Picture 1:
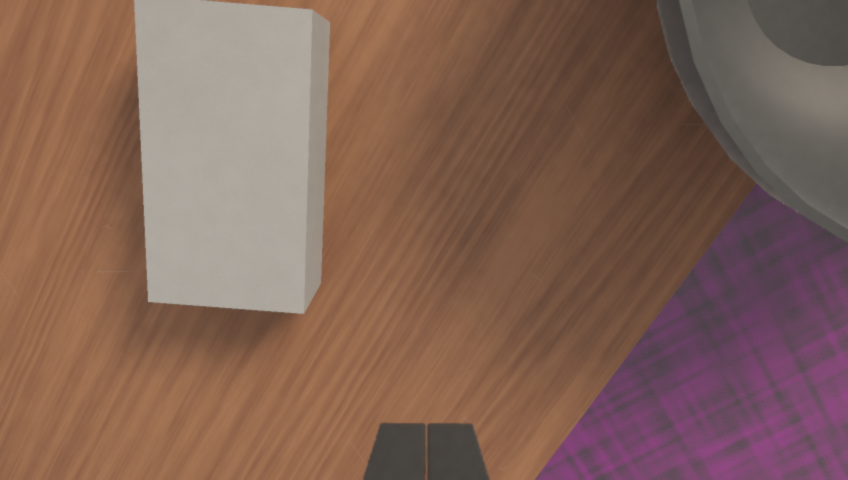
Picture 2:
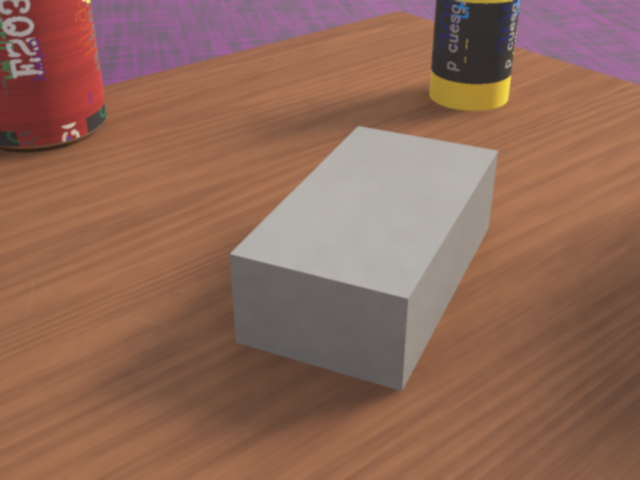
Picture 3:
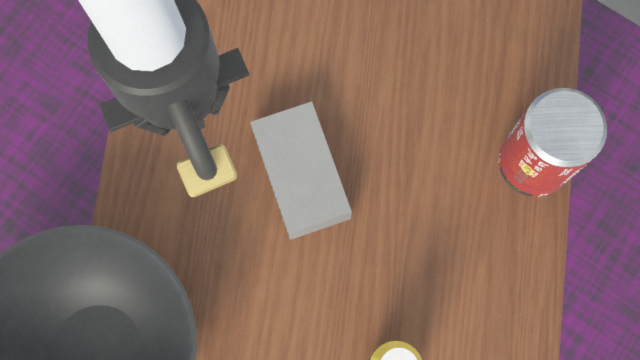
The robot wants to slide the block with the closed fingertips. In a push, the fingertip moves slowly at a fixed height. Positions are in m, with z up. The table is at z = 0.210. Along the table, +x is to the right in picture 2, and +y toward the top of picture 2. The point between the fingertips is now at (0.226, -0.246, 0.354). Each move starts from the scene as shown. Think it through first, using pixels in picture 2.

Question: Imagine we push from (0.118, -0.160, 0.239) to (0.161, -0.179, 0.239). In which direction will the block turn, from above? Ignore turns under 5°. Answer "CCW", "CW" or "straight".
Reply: Center of mass: (377, 239)
Path: (231, 180) to (344, 204)
The line of the push goes through the center of mass.
That leaves almost no lever to turn it.
Answer: straight

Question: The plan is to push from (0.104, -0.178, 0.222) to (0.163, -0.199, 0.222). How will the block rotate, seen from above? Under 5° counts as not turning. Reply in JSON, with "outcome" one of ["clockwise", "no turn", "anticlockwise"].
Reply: Center of mass: (377, 239)
Path: (193, 243) to (353, 275)
Looking along the push, its line passes 0.016 m right of the center of mass.
Pushing on the right turns it counterclockwise.
Answer: {"outcome": "anticlockwise"}

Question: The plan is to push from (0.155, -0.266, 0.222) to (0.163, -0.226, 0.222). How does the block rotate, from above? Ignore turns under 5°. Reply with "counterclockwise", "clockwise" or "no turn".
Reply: Center of mass: (377, 239)
Path: (331, 409) to (356, 322)
The line of the push goes through the center of mass.
That leaves almost no lever to turn it.
Answer: no turn

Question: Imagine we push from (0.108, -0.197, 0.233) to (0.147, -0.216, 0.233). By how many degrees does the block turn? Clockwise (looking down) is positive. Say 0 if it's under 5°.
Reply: Center of mass: (377, 239)
Path: (194, 245) to (305, 276)
Looking along the push, its line passes 0.039 m right of the center of mass.
Pushing on the right turns it counterclockwise.
Answer: -26

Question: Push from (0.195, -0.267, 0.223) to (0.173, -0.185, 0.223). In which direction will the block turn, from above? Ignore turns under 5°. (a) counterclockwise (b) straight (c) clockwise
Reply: Center of mass: (377, 239)
Path: (475, 410) to (379, 251)
Looking along the push, its line passes 0.001 m right of the center of mass.
The fingertip meets that side 51° from head-on, so it slides along it, and the force ends up left of the center of mass.
That turns it clockwise.
Answer: c
